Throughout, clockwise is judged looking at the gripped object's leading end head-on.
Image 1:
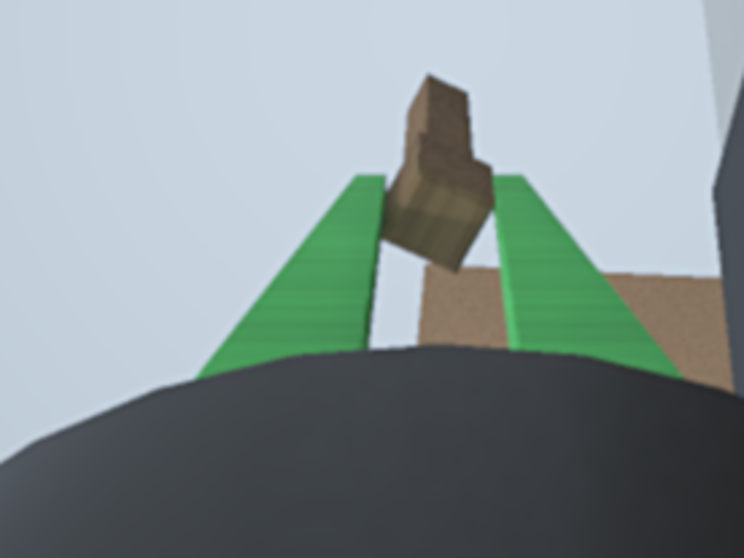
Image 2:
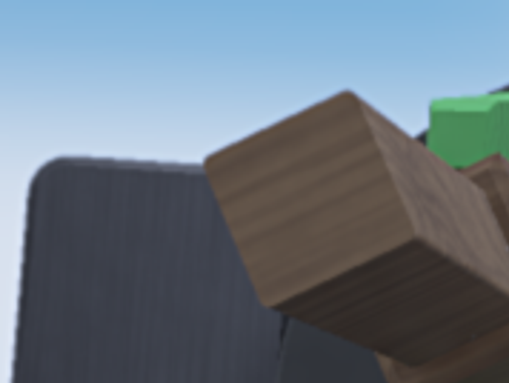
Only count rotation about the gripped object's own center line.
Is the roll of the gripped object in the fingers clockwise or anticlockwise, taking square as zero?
anticlockwise

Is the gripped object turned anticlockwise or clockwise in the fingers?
anticlockwise
